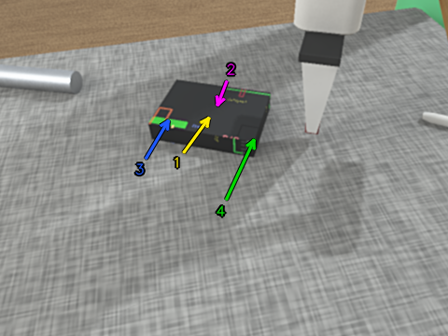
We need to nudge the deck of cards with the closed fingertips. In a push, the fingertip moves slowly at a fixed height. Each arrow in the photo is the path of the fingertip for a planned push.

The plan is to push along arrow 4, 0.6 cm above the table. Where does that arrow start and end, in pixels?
From (226, 199) to (253, 140)

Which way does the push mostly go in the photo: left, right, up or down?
up

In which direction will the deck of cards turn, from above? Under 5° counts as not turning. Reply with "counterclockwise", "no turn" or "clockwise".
counterclockwise
